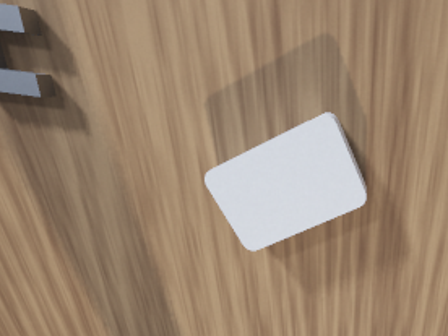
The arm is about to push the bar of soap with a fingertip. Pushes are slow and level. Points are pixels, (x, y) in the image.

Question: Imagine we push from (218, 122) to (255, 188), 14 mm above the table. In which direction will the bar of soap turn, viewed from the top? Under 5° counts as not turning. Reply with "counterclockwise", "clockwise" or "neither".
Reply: counterclockwise
